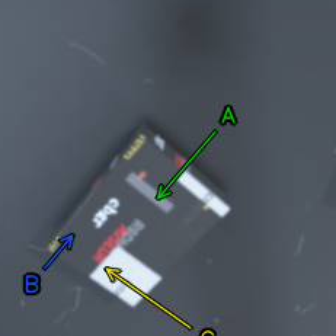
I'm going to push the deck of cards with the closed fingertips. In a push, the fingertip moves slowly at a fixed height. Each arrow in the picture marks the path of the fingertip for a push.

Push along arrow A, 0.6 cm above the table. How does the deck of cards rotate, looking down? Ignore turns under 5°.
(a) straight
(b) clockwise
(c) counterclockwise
a
